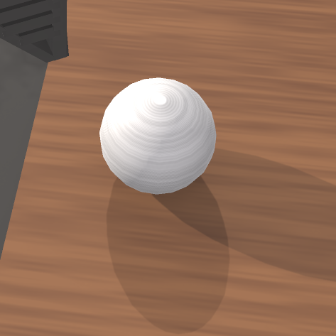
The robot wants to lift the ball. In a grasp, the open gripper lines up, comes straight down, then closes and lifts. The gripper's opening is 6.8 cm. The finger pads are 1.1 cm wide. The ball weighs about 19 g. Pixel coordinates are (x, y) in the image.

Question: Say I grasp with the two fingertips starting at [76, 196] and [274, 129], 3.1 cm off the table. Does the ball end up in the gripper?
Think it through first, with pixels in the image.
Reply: Way in: clear.
The fingers overlap it by 0.2 cm from their tips.
They meet a corner or a slope.
That's too steep for friction to hold.
Answer: No.
